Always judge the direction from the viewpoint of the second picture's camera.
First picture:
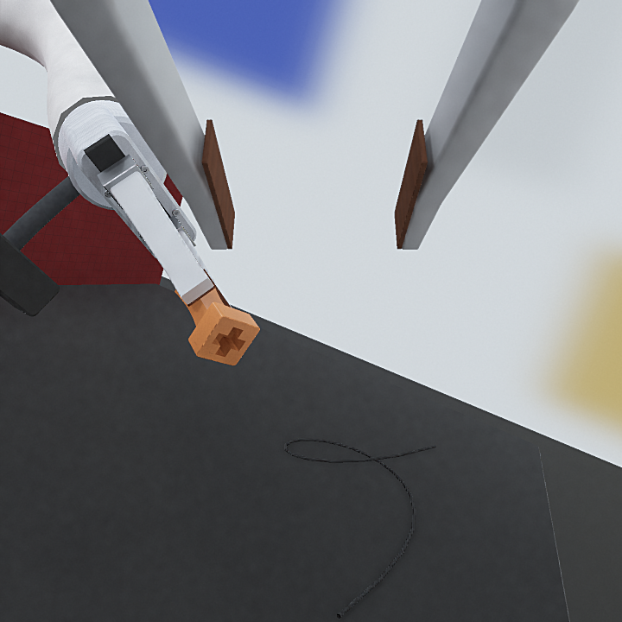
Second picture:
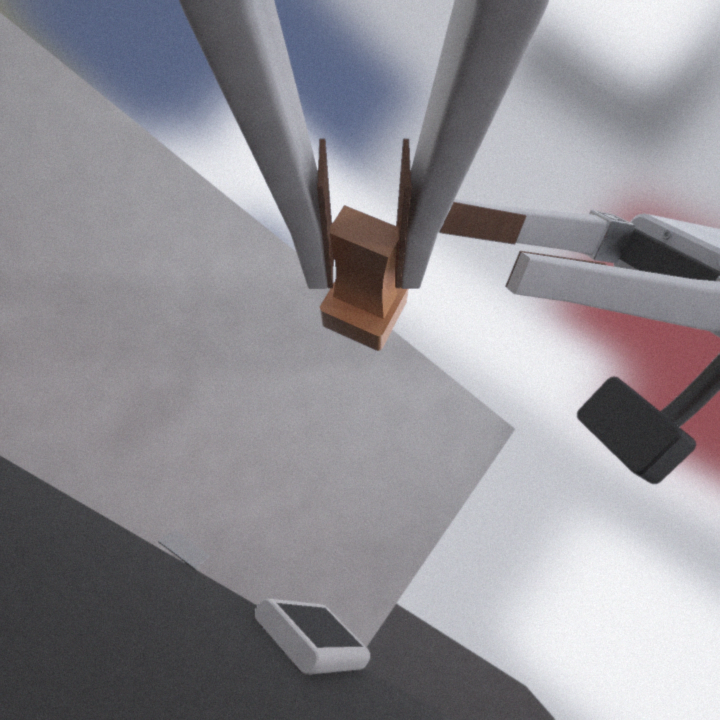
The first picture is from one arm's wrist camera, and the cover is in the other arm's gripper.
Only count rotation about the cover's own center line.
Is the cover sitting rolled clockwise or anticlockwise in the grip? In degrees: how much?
26° clockwise
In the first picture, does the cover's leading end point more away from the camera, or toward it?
Toward
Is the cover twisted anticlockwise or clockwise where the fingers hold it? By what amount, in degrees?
26° clockwise
